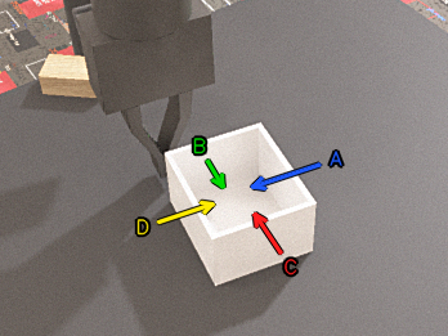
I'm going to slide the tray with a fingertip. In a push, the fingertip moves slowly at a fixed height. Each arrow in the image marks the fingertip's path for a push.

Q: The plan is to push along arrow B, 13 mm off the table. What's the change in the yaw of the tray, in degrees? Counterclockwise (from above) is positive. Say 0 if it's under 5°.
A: 0
